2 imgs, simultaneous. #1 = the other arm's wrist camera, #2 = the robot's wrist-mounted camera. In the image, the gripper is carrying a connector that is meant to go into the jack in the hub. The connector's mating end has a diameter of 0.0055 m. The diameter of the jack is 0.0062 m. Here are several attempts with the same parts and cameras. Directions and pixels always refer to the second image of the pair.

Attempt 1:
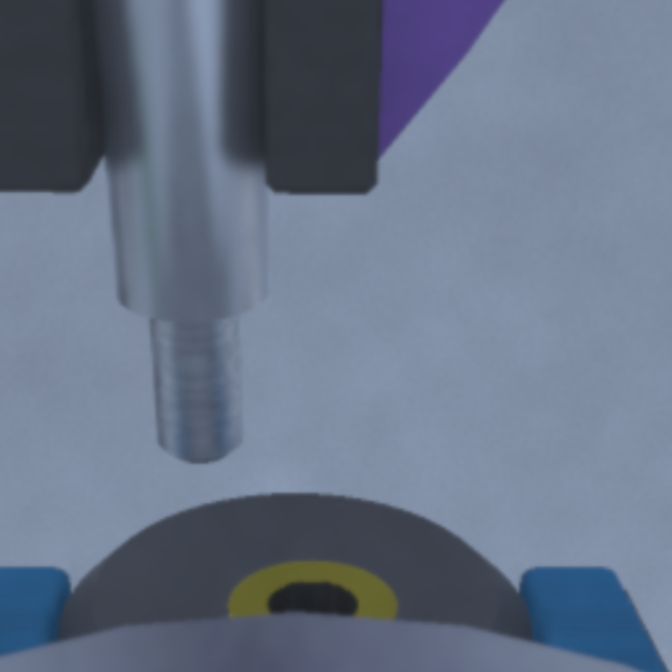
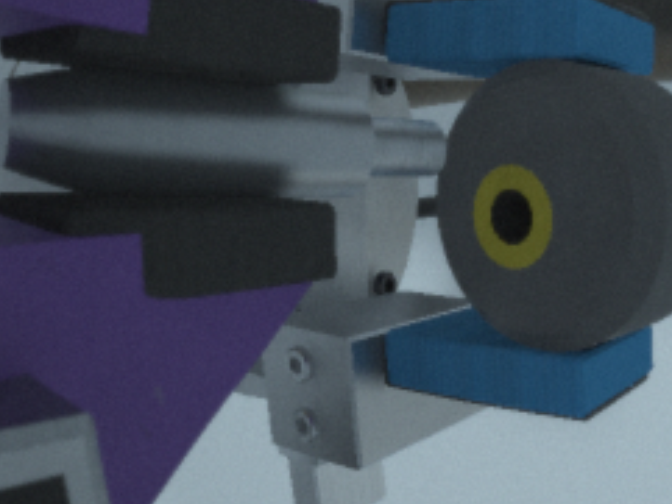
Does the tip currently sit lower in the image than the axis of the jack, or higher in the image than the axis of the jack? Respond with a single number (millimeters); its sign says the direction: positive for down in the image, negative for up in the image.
-7.2
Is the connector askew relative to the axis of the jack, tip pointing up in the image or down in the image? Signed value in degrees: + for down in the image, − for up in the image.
0.6
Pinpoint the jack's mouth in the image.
[511, 216]

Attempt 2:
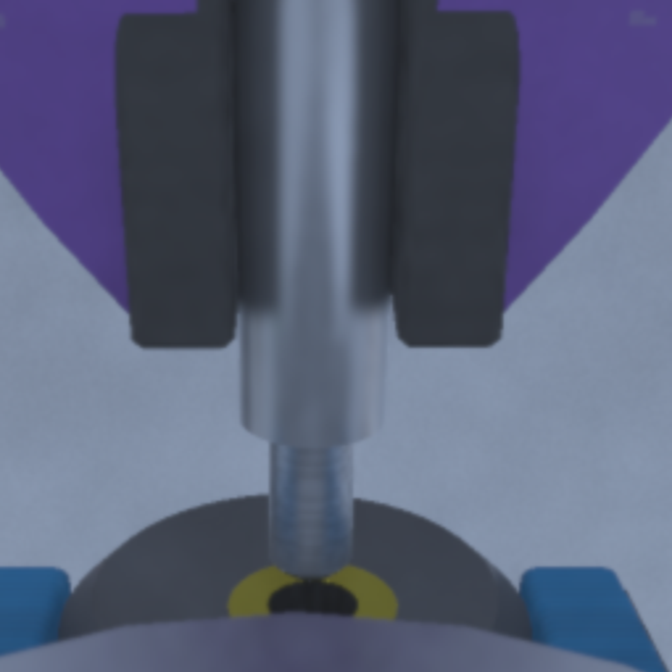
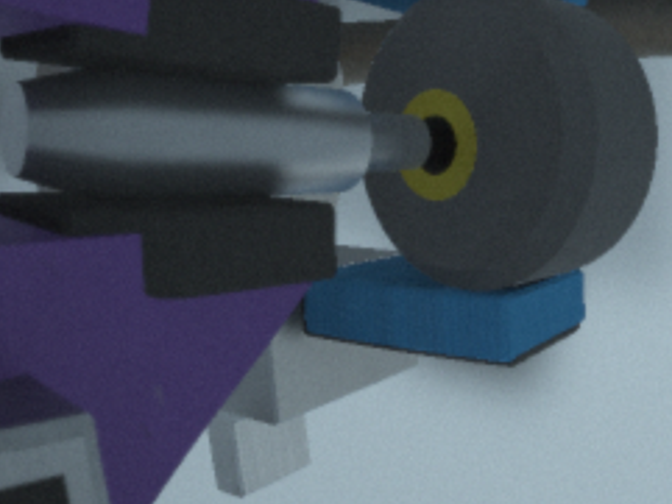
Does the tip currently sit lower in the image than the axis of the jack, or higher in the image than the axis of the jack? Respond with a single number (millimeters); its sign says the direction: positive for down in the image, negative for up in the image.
-0.2
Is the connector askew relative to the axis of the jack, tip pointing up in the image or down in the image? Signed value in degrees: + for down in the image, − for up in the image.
-0.3
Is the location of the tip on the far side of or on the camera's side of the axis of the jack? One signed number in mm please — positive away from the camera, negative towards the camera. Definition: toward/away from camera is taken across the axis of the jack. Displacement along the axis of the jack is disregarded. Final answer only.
-0.1
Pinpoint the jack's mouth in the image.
[434, 144]

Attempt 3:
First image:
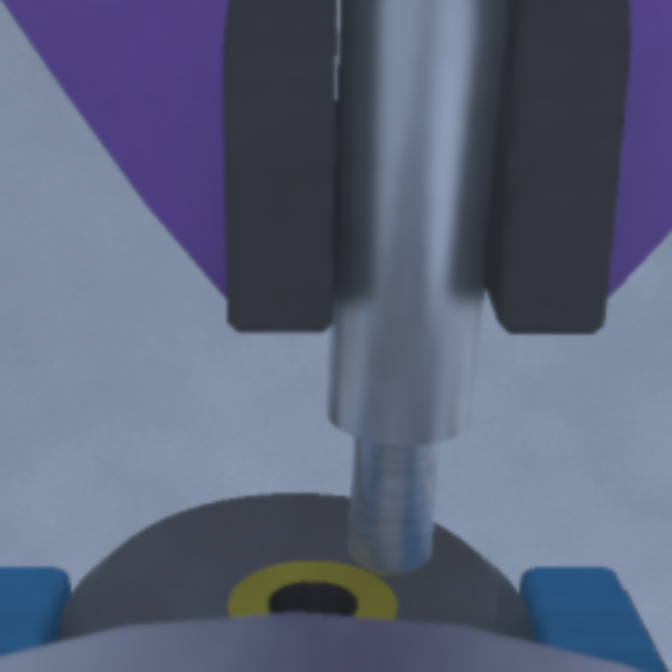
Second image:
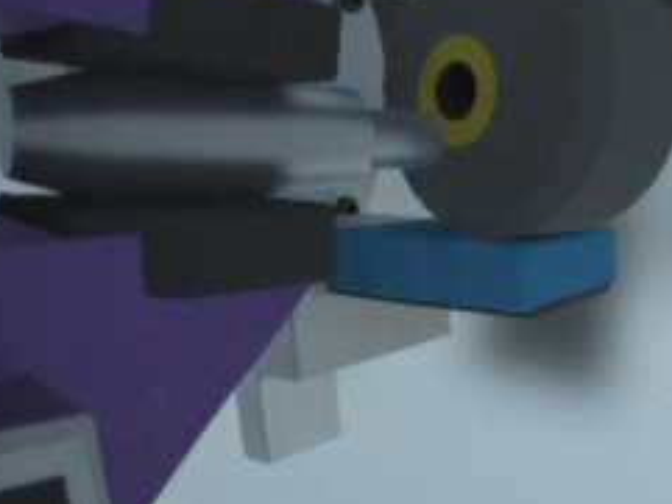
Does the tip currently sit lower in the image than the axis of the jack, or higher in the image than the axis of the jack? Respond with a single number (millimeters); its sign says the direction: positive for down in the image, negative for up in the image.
5.0
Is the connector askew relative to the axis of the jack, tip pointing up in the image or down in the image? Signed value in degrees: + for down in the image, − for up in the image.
-1.4
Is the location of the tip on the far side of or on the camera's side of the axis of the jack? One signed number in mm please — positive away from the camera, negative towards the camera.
-0.2
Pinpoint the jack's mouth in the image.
[455, 91]

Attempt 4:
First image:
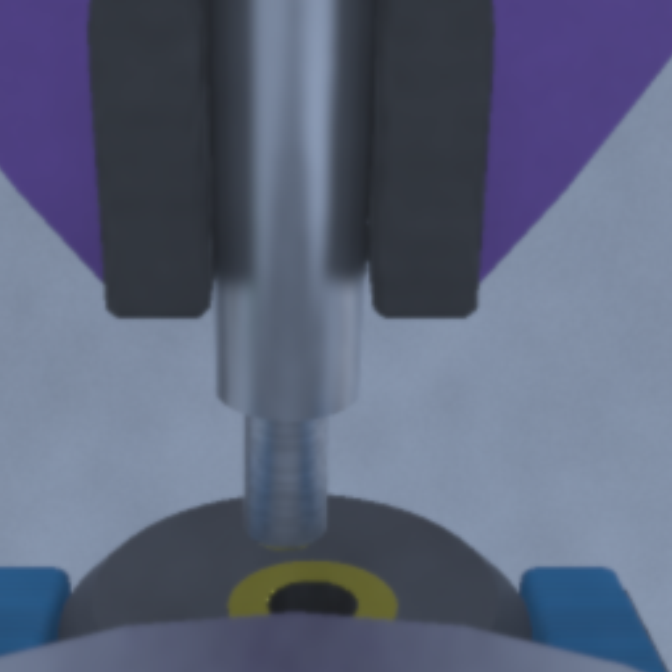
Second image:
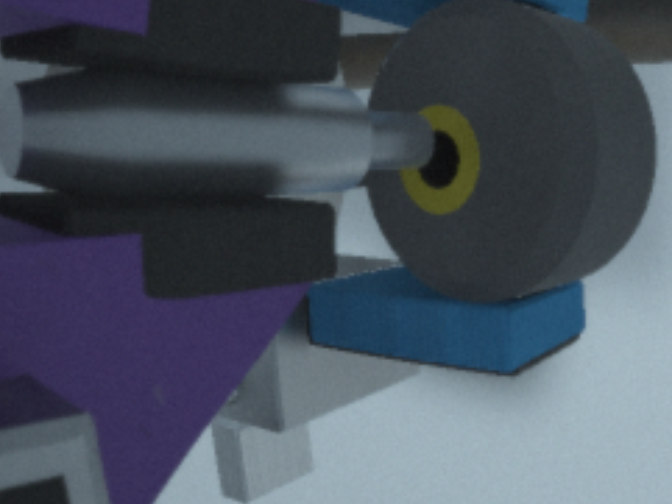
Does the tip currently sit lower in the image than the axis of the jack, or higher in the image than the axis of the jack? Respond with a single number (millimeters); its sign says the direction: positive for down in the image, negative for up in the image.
-1.9
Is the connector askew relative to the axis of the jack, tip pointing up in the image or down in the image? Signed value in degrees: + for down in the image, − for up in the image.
-1.0
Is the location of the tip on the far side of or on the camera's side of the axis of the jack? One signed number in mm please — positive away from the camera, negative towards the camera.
-1.5
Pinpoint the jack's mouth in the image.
[437, 159]
